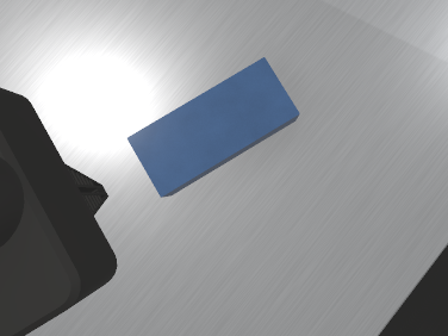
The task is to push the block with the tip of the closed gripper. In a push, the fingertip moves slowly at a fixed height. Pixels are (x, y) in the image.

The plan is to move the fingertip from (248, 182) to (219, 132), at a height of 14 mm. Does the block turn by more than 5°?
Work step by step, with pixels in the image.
In the image, it goes mostly up.
The center of mass is at (216, 129).
The push's line passes through the center of mass.
Pushing up, through the center of mass, slides it with almost no turn.
Answer: No
